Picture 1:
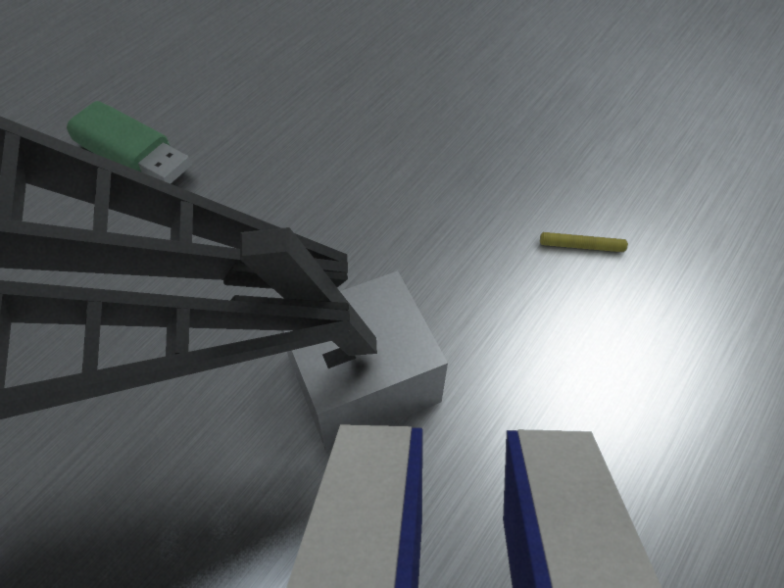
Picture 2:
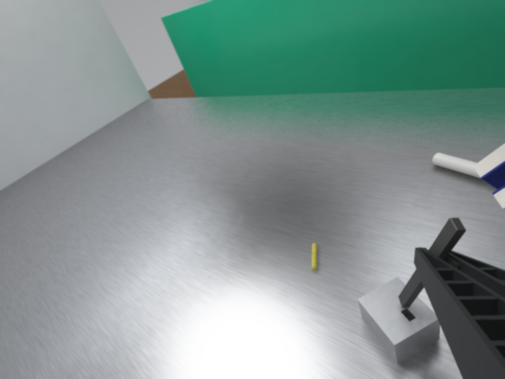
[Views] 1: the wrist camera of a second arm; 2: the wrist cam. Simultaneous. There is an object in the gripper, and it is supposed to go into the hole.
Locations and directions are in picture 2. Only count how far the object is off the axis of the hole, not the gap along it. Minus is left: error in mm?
-1.9 mm

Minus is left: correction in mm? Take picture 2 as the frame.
1.9 mm

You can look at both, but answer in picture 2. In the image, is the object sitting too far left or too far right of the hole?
Left

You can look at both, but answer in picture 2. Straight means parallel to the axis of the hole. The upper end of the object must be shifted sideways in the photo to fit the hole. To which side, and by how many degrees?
Left, 19°

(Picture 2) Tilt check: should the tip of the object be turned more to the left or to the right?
right

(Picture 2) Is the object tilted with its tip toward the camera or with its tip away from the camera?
It's tilted 5° with its tip away from the camera.

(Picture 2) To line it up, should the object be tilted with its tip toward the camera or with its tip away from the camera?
Tilt it 5° with its tip toward the camera.

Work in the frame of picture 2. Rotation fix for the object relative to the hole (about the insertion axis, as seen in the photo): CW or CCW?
CCW

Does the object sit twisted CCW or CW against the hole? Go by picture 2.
It sits twisted 22° CW.

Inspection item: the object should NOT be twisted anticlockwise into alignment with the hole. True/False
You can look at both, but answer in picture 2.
False

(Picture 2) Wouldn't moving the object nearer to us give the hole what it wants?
Yes

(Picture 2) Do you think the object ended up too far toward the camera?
No

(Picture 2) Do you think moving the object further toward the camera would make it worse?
No
